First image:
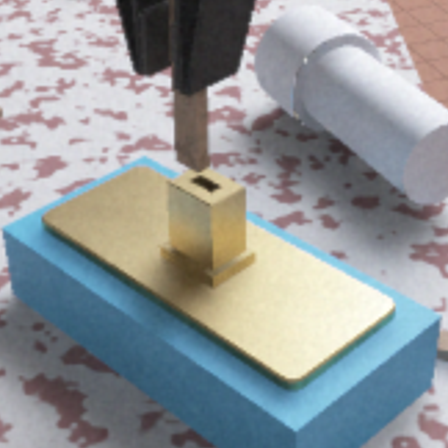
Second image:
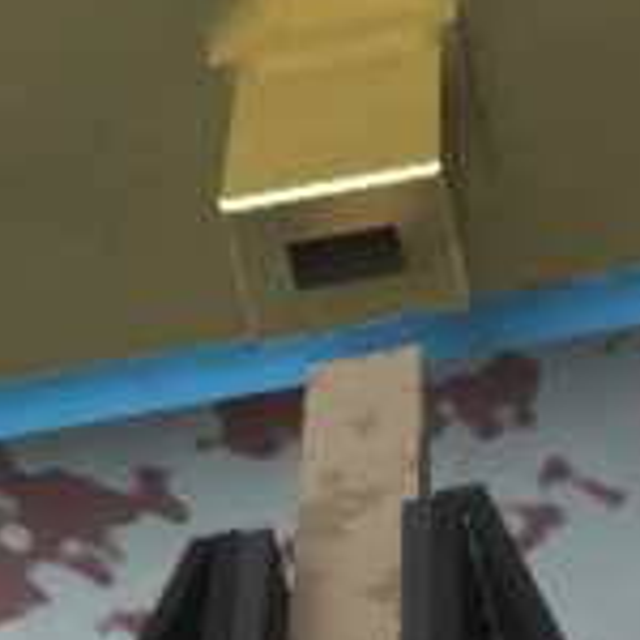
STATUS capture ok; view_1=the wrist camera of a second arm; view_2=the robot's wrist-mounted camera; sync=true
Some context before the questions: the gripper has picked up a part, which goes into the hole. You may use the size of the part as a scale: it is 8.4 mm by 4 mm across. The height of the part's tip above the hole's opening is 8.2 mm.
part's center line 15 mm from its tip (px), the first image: (190, 114)
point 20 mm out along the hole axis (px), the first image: (203, 116)
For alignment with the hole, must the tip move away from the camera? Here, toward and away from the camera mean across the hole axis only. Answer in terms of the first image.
yes
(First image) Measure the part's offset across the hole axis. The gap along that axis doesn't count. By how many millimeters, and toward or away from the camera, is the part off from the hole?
4.3 mm toward the camera.
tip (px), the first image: (192, 165)
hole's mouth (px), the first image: (205, 183)
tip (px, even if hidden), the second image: (369, 374)
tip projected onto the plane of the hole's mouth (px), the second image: (371, 315)
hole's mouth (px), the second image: (346, 258)
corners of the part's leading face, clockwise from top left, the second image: (317, 367), (413, 348), (422, 381), (326, 400)
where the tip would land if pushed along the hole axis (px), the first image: (193, 193)
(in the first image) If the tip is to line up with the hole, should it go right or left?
right
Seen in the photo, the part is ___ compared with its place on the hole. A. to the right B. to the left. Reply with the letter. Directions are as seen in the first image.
B
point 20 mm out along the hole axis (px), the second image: (338, 405)
